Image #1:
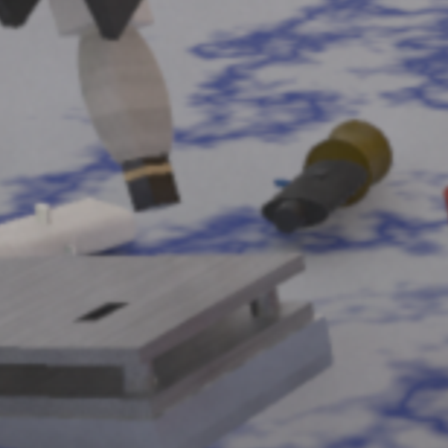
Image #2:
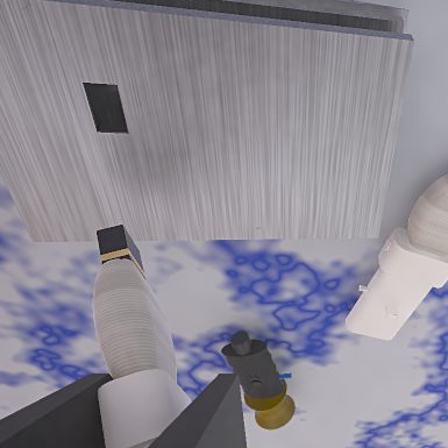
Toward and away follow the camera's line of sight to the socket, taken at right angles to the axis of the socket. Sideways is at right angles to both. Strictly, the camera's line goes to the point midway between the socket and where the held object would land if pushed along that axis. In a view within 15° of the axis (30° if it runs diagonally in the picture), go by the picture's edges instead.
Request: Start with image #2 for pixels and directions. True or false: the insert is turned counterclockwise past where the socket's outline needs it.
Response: True

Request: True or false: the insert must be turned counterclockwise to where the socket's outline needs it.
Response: False

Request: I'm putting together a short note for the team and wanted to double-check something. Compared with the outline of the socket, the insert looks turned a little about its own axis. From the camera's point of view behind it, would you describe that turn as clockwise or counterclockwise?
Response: Counterclockwise

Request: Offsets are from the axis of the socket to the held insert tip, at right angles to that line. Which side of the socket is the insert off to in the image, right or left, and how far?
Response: Right, 7.1 mm

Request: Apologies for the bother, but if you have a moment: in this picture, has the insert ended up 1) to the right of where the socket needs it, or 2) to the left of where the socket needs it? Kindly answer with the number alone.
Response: 1

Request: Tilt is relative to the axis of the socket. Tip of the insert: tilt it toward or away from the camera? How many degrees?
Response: Away, 5°

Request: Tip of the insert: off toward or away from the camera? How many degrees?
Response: Toward, 5°

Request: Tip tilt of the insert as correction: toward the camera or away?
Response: As correction, the tip should be tilted 5° away from the camera.

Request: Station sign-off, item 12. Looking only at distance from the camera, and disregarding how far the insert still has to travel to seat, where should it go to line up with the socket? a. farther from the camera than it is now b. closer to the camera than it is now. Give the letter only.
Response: b

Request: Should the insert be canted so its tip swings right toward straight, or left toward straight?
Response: Right

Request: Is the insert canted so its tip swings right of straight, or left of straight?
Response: Left
